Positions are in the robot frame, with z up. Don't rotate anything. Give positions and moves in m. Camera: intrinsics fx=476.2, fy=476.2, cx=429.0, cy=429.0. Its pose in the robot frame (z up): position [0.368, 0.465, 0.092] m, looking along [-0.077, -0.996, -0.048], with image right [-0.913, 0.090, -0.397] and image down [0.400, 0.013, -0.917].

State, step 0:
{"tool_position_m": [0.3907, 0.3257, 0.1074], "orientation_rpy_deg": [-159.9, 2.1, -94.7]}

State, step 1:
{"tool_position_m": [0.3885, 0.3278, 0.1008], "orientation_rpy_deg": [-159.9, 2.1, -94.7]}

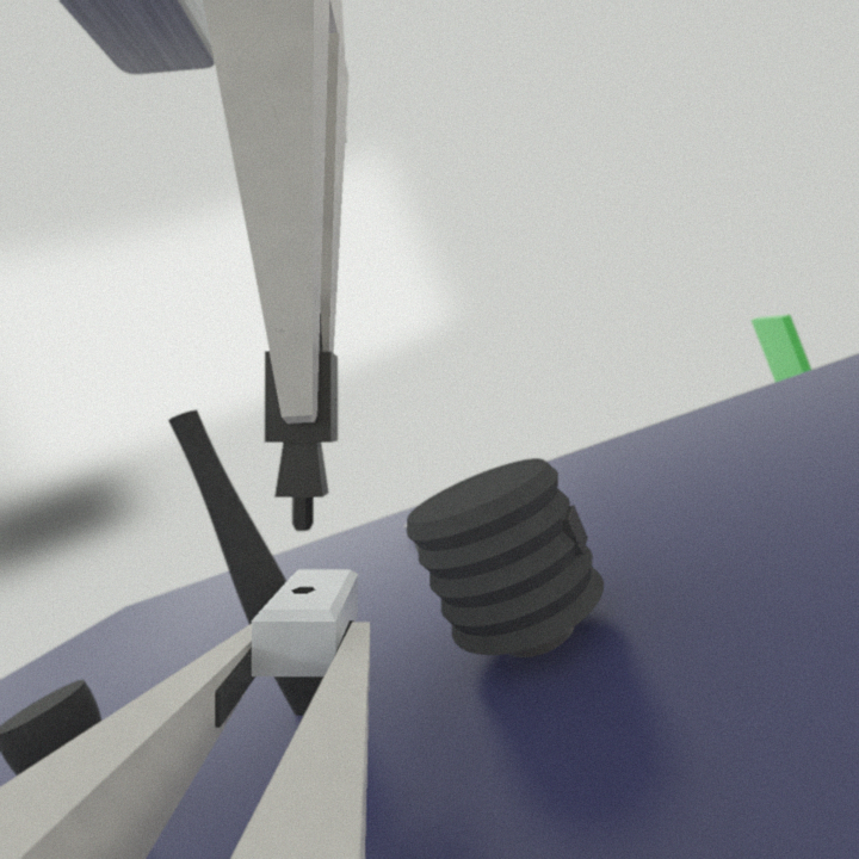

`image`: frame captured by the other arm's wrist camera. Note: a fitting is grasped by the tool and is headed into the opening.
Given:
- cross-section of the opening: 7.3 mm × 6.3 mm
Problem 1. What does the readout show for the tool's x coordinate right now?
0.3885 m

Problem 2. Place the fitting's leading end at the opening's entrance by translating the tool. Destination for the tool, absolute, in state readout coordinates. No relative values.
[0.3952, 0.3278, 0.0849]
